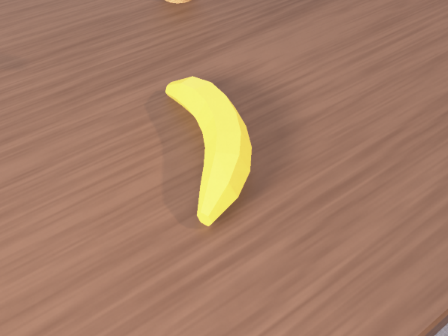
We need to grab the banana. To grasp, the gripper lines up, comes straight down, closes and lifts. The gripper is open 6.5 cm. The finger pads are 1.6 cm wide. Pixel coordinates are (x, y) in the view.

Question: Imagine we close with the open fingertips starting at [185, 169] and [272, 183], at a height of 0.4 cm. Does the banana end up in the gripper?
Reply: Yes
